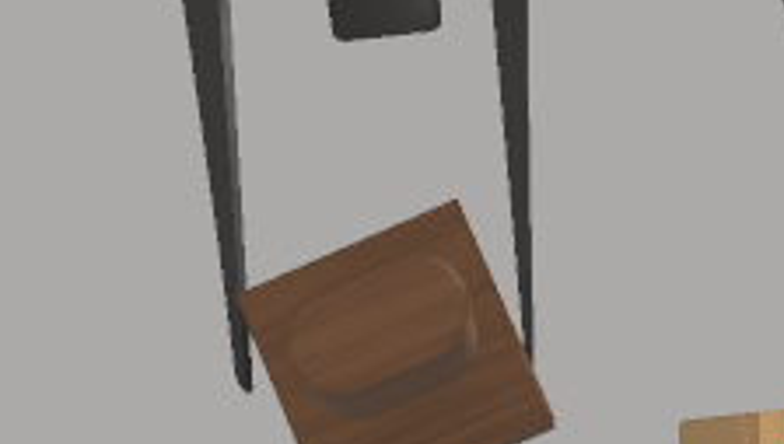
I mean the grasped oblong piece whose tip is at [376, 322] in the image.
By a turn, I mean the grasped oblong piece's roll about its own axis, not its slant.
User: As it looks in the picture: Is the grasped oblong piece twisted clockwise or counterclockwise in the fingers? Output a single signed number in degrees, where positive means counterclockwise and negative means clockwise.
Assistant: 18

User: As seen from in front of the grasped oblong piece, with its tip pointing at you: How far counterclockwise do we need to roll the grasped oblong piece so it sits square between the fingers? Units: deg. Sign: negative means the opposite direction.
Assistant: -18

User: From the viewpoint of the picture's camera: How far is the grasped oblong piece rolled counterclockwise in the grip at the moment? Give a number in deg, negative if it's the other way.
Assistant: 18

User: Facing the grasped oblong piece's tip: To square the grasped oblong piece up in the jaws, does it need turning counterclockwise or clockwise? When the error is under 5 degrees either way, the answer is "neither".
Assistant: clockwise
